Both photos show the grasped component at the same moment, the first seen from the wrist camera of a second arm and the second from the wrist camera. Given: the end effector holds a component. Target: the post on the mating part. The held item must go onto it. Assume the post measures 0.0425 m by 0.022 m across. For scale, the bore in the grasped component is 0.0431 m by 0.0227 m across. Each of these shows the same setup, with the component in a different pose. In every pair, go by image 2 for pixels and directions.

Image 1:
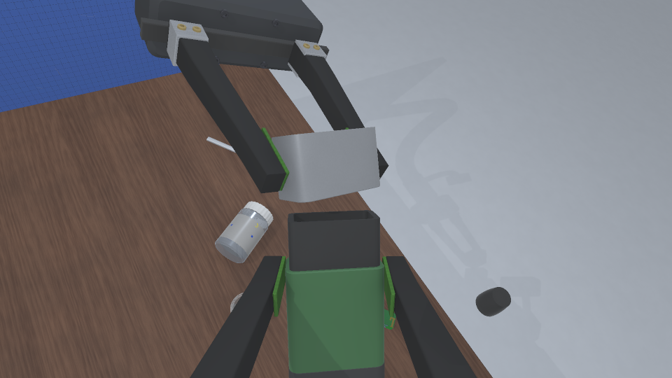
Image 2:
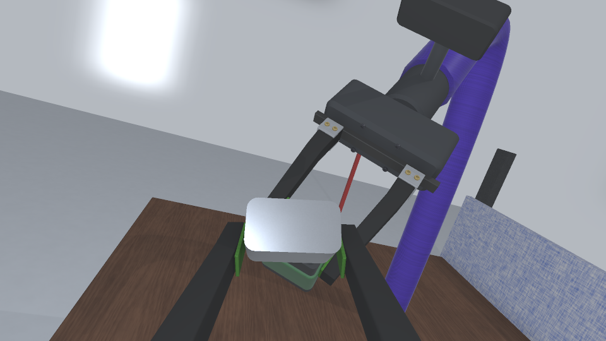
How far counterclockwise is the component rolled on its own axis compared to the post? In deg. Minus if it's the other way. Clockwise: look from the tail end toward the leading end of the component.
+30
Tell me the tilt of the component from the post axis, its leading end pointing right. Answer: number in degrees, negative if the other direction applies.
-4
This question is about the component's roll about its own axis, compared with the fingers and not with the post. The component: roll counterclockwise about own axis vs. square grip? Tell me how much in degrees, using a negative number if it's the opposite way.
0
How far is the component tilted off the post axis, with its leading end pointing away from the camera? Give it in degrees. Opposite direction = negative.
+3
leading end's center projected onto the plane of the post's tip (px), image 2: (289, 243)
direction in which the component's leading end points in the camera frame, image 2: [-0.11, 0.41, 0.90]

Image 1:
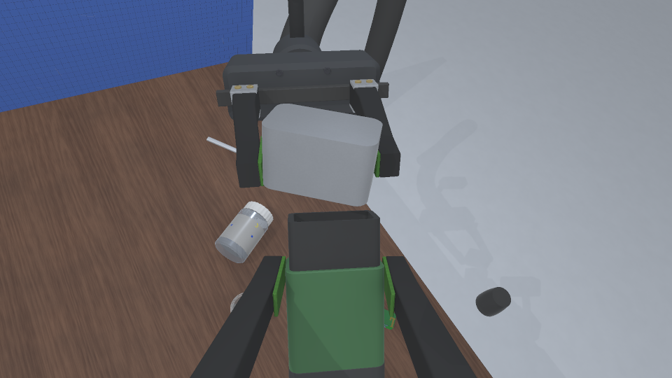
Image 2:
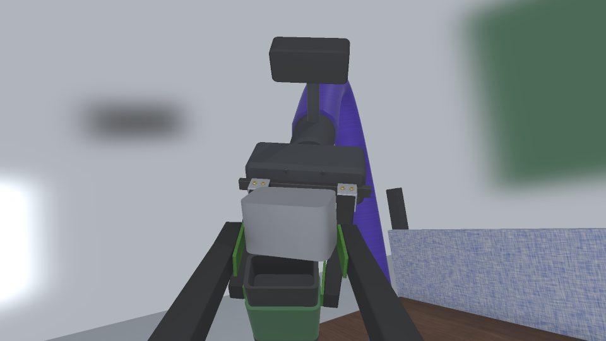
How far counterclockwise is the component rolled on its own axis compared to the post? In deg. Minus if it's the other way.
-17
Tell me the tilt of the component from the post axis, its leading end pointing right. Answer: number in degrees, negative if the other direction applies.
+1
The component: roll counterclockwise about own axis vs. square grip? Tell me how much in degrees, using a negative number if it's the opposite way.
-19
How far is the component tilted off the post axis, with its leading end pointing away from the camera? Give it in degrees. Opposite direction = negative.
-28
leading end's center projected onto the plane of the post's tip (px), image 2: (293, 262)
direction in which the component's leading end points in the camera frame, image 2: [0.06, 0.96, 0.26]

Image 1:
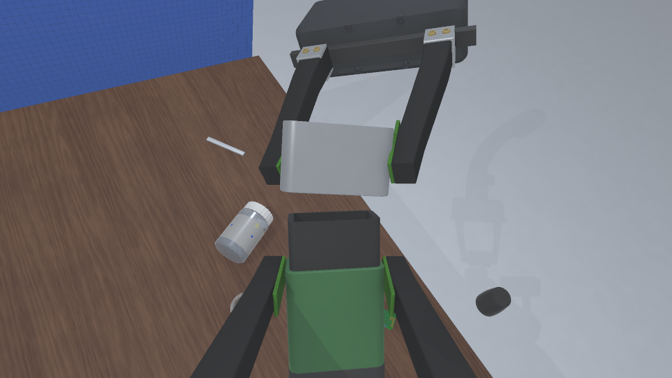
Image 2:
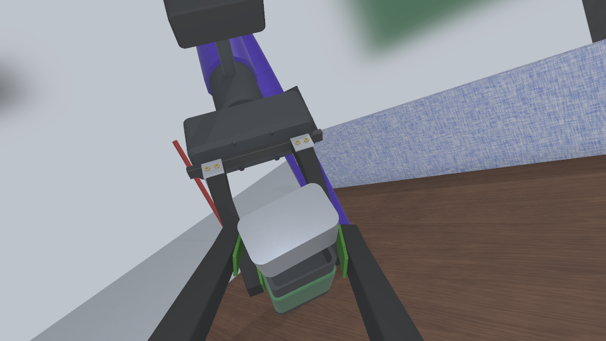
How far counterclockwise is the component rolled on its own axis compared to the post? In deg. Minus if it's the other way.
+3
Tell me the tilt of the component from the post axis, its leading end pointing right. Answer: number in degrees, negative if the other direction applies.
+5
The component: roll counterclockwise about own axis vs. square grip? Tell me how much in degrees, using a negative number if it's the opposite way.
+28
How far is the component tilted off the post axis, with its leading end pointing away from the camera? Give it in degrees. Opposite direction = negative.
+2
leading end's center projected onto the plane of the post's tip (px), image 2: (293, 247)
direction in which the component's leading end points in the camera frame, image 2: [0.07, 0.48, 0.87]
